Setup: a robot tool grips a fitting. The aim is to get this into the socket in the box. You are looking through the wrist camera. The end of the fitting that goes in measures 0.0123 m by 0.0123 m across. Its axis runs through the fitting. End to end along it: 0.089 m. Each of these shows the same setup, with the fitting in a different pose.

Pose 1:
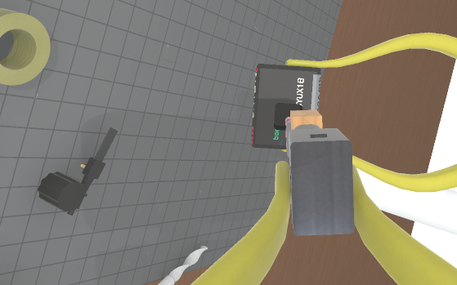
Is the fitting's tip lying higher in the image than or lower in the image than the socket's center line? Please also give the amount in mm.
lower, 0.1 mm
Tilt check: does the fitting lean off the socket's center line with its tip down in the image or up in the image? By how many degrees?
0 degrees
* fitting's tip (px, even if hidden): (301, 131)
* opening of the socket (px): (288, 116)
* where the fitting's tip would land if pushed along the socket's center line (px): (295, 117)

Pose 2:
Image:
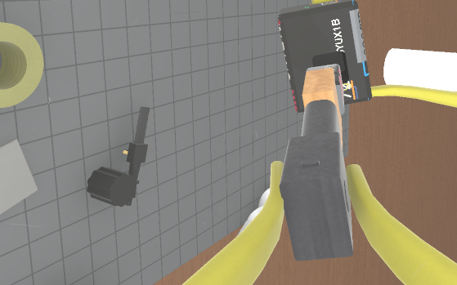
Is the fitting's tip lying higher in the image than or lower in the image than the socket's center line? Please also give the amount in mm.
lower, 0.6 mm
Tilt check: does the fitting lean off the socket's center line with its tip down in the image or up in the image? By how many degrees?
up, 5 degrees
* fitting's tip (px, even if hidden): (325, 79)
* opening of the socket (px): (330, 69)
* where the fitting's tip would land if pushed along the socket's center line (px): (323, 70)

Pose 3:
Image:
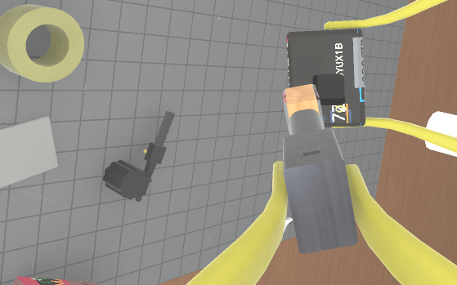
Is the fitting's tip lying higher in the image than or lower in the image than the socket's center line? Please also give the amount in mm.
lower, 0.9 mm
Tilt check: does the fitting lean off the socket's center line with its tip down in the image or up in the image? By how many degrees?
up, 5 degrees
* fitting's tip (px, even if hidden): (301, 100)
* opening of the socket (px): (328, 89)
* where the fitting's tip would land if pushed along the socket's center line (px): (309, 91)

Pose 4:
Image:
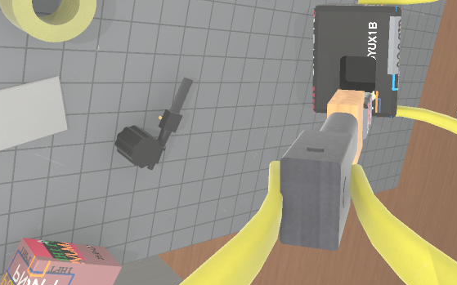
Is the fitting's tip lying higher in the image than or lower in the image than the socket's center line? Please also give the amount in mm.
lower, 12.2 mm
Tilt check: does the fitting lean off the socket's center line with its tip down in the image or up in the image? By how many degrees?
down, 1 degree
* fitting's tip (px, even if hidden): (355, 106)
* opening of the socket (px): (357, 74)
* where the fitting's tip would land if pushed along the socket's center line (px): (355, 106)

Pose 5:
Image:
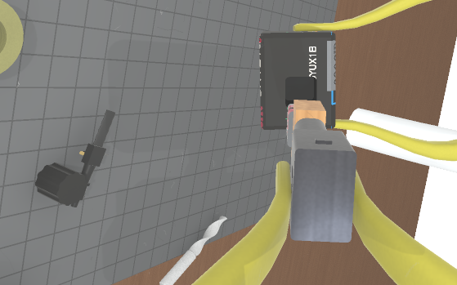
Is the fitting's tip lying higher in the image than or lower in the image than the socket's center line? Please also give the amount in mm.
lower, 6.9 mm
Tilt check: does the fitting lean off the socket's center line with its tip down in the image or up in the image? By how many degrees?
down, 2 degrees
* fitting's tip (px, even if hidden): (303, 119)
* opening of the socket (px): (301, 92)
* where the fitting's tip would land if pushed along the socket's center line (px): (300, 108)

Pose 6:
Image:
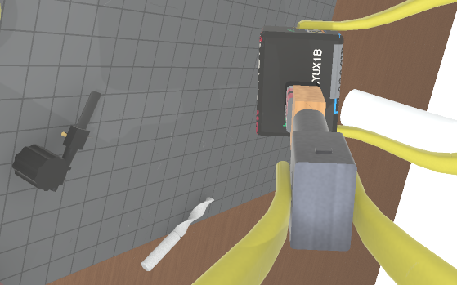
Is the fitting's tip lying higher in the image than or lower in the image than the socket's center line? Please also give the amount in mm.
0.0 mm
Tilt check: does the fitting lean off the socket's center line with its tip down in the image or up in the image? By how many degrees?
0 degrees
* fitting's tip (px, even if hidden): (302, 100)
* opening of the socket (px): (301, 98)
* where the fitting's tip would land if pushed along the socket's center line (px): (301, 98)

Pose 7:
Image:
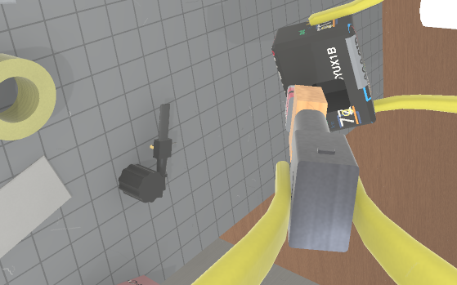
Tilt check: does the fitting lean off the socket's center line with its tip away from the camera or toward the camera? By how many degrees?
away, 12 degrees
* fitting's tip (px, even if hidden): (302, 100)
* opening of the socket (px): (330, 96)
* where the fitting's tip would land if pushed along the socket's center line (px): (303, 95)

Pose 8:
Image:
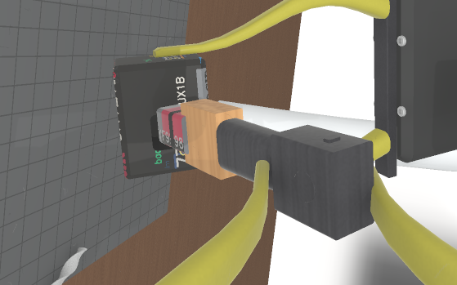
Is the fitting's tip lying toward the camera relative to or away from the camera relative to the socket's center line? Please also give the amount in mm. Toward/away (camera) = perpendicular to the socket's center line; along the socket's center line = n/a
toward, 4.2 mm
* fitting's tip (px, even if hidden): (171, 121)
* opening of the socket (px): (170, 131)
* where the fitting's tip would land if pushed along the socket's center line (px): (170, 119)
